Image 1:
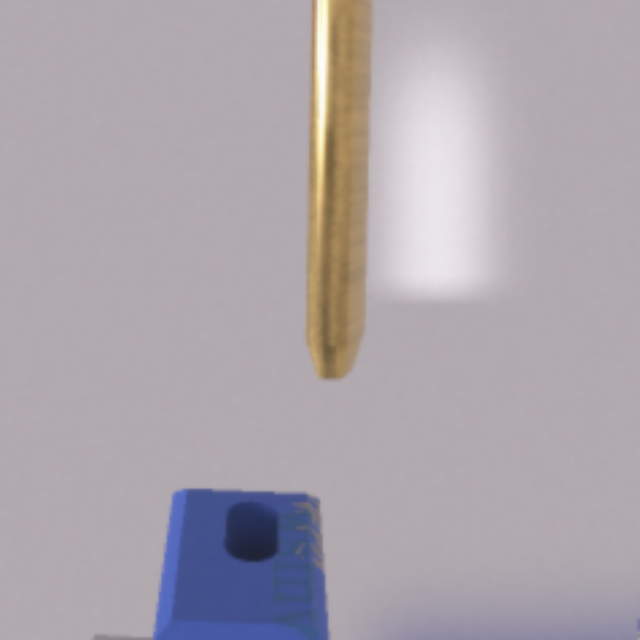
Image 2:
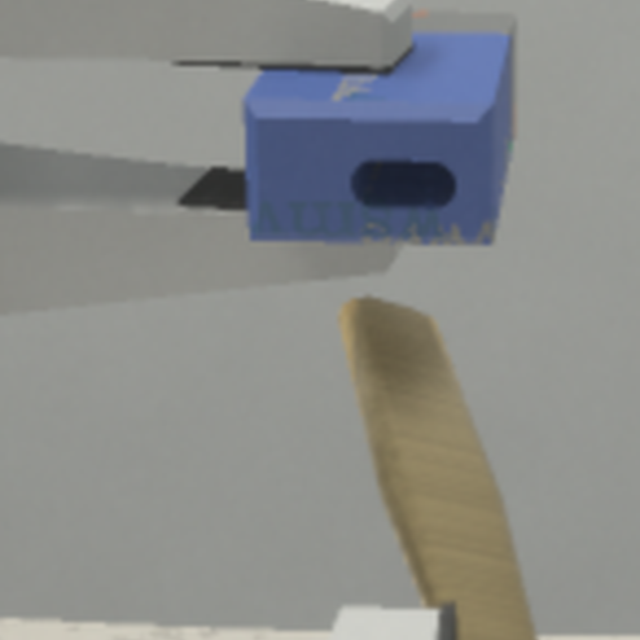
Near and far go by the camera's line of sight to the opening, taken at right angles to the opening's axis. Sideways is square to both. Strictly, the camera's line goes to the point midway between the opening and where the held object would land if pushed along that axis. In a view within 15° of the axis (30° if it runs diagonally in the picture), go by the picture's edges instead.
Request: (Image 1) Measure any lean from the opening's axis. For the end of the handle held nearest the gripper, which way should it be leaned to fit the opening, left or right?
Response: right
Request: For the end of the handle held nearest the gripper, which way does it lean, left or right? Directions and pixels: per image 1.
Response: left
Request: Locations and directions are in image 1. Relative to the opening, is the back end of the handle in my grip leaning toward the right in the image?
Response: No
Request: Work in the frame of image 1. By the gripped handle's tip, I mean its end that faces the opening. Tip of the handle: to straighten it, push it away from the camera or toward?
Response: Away
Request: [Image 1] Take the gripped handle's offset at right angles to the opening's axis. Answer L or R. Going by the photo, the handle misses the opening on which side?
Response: R
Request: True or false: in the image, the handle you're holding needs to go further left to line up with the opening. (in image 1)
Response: True
